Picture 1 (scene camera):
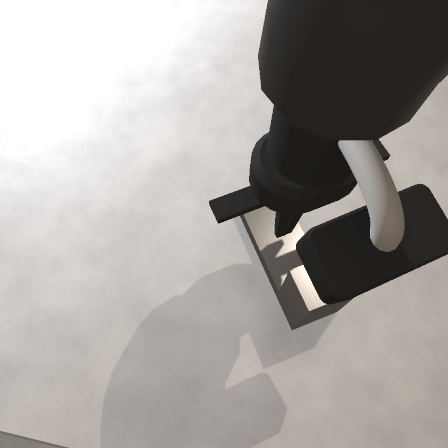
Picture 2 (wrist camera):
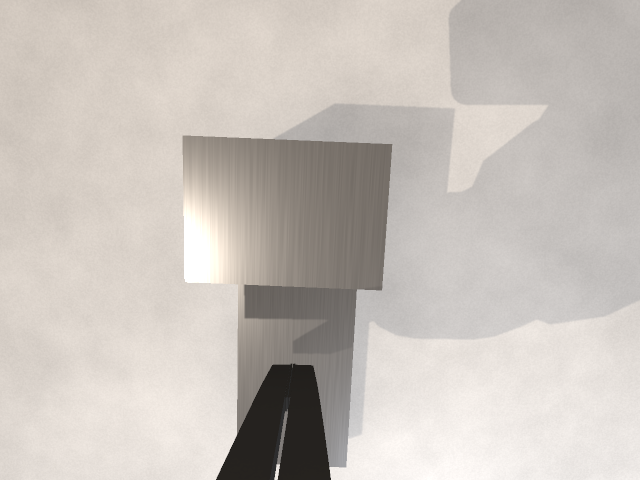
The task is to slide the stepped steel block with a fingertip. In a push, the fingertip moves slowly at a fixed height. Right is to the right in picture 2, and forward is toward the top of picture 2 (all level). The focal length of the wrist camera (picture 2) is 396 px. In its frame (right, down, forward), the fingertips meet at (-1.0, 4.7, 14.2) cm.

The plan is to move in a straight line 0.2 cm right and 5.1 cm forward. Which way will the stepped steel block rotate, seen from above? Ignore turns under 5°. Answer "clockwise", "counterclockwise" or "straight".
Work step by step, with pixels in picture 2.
The push goes from (293, 369) to (295, 228).
In picture 2, it goes mostly up.
The center of mass is at (296, 270).
The push's line passes through the center of mass.
Pushing up, through the center of mass, slides it with almost no turn.
Answer: straight

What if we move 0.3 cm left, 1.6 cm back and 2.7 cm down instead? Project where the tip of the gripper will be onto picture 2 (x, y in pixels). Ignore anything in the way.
(292, 373)
